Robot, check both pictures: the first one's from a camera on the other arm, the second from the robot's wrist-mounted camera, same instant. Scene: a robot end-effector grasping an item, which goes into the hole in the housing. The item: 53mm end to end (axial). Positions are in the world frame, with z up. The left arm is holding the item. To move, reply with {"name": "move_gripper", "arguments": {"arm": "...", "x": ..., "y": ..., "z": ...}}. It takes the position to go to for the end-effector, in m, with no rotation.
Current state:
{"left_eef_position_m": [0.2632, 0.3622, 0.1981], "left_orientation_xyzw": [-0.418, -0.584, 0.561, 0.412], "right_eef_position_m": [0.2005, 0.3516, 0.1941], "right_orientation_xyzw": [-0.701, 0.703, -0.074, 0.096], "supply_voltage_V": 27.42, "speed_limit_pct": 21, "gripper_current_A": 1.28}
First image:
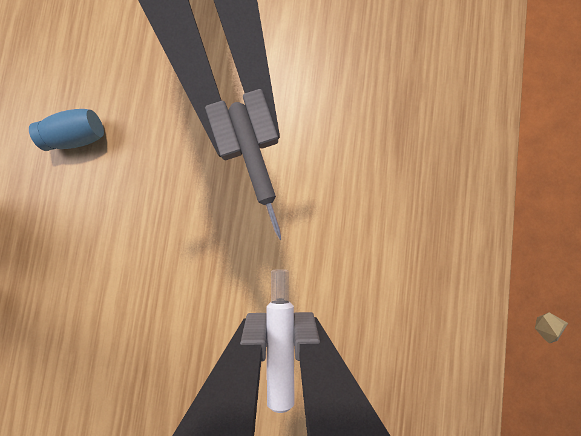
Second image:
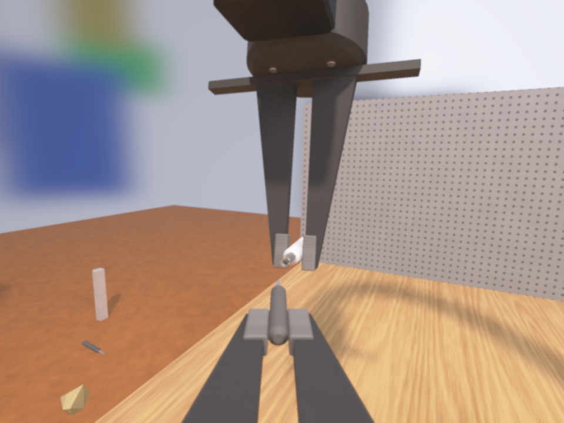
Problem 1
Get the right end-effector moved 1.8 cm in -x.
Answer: {"name": "move_gripper", "arguments": {"arm": "right", "x": 0.1825, "y": 0.3516, "z": 0.1941}}
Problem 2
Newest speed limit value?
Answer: 21%
